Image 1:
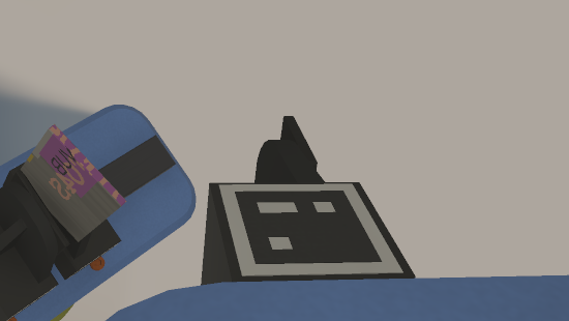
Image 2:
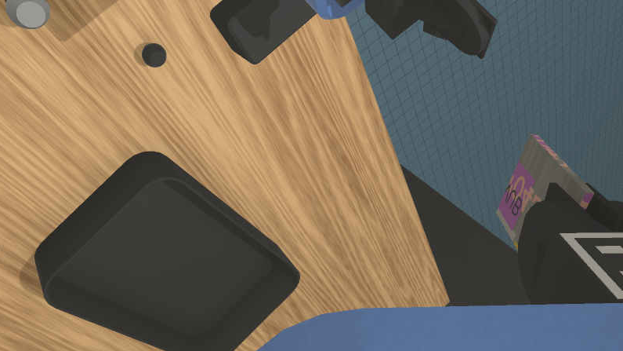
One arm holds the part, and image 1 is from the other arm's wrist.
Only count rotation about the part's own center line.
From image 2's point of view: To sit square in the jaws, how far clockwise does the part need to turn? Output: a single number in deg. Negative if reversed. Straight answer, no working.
-10
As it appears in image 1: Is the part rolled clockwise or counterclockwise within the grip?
Counterclockwise
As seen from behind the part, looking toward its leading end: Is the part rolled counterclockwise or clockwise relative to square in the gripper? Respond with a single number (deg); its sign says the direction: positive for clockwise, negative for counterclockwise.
10
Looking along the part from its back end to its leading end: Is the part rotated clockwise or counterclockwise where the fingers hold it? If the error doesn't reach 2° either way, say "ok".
Clockwise
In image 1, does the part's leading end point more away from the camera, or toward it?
Toward
